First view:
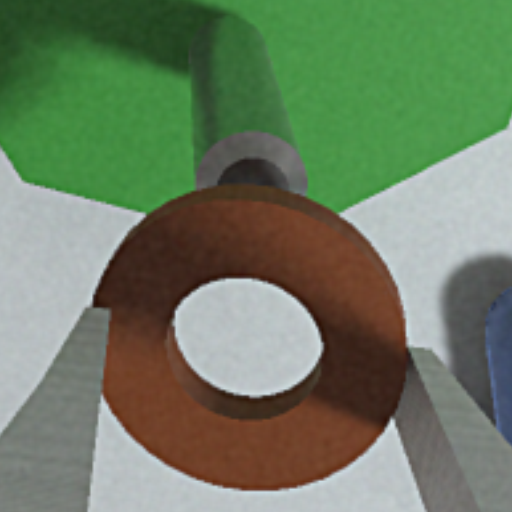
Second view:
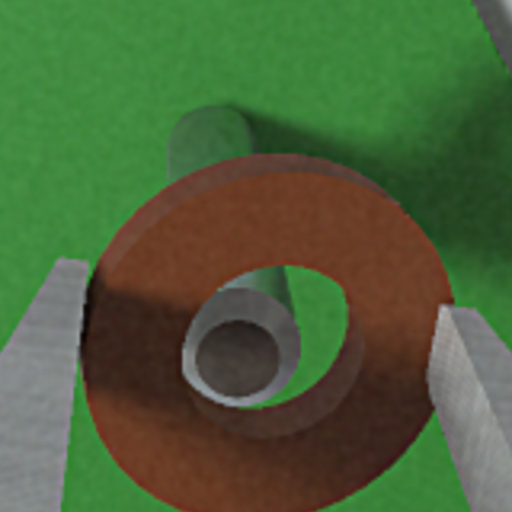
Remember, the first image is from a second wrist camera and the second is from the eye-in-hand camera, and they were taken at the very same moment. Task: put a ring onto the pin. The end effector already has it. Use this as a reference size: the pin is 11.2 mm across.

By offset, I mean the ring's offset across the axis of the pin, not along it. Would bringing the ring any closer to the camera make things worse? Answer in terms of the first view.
No

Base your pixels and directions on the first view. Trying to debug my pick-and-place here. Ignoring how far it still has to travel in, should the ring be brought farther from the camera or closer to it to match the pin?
Closer

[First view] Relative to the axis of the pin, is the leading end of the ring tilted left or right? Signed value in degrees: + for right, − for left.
10

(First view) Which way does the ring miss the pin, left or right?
left

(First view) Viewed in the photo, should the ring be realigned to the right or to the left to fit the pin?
Right

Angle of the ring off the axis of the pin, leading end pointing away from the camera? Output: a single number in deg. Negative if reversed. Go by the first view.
2

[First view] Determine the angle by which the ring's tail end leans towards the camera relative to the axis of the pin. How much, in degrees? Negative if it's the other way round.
2
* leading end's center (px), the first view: [248, 328]
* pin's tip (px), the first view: [252, 192]
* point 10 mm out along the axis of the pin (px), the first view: [260, 234]
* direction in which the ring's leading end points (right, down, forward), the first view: [0.18, -0.25, 0.95]
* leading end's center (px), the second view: [260, 326]
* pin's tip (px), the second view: [237, 359]
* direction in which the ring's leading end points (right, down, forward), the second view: [-0.18, -0.22, 0.96]
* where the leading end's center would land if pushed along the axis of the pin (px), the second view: [250, 263]
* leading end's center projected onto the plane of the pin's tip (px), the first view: [241, 273]
